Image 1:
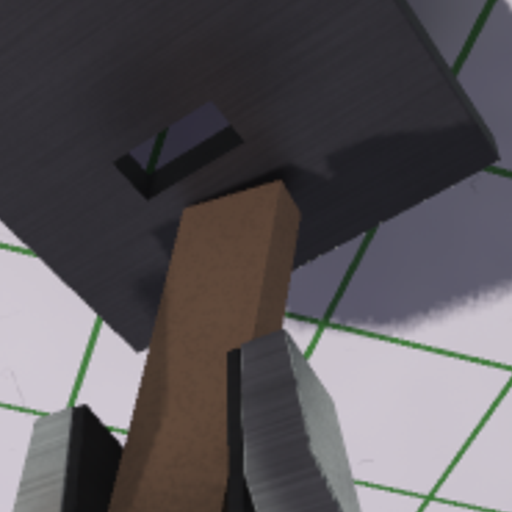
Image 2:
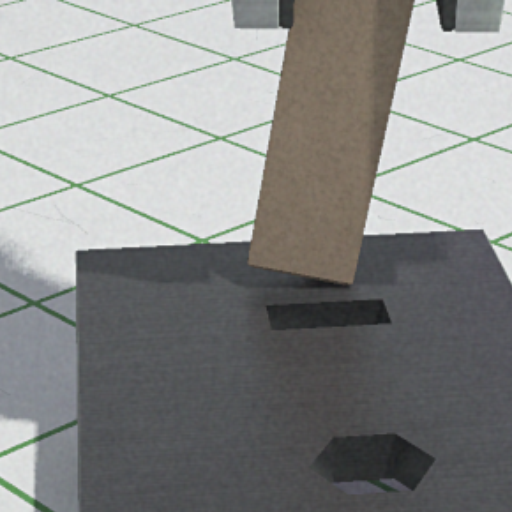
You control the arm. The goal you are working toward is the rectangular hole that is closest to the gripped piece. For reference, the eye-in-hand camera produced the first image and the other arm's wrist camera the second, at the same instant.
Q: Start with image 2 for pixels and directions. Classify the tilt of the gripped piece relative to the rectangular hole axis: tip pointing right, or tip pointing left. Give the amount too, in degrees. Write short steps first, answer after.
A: Tip at [299, 269]
30 mm back along its center line: [342, 55]
If it were straight, that would be at [297, 53]
The difference has a component of 44.5 px right
At about 7.69 px/mm, that's 44.5 / 7.69 = 5.8 mm
Its rear end leans asin(5.8 / 30) = 11° that way, so its tip points left
Answer: Left, 11°
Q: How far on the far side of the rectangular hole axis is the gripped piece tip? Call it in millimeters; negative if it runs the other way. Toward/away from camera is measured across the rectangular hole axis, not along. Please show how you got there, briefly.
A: Image 2: tip at [299, 269], rectangular hole at [328, 314]
Image 1: tip at [242, 207], rectangular hole at [177, 152]
Let g be the gap along the axis, d the offset away from image 2's camera, and s the offset to the right in image 2
s ≈ -3.9 mm
In image 2 it looks 6.2 mm out along the axis: 0.9 g + 0.43 d = 6.2
In image 1 it looks 9.1 mm across the axis (right is positive): 0.52 d - 0.86 s = 9.1
Solving: g = 1.6 mm, d = 11.0 mm
Answer: +11.0
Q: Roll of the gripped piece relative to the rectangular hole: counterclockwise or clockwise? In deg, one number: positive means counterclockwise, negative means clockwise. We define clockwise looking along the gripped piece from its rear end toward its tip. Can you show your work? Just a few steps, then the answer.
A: Across its tip, its midline runs from [252, 260] to [346, 278]
Matched to the rectangular hole, that would run from [252, 263] to [346, 275]
So it's rolled about 8° clockwise
Answer: -8
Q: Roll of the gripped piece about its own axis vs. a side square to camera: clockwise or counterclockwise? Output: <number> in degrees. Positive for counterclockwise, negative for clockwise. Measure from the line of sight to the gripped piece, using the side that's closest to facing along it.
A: +3
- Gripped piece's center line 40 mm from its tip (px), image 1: [194, 443]
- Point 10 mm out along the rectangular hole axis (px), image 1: [176, 196]
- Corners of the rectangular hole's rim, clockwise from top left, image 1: [111, 162], [210, 100], [244, 142], [146, 201]
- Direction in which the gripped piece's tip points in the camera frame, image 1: [0.18, -0.77, 0.61]
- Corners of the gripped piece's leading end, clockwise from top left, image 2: [253, 253], [346, 271], [347, 285], [251, 267]
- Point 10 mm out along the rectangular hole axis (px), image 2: [328, 244]
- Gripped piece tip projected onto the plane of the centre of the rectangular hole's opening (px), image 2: [300, 279]
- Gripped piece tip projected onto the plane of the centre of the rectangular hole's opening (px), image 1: [242, 201]
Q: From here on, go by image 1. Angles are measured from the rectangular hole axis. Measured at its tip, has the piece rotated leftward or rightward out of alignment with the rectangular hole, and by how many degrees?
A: Rightward, 9°
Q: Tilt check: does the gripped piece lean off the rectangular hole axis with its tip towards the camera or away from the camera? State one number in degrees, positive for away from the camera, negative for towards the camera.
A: -7
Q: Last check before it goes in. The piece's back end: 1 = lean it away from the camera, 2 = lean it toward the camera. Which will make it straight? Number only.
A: 2
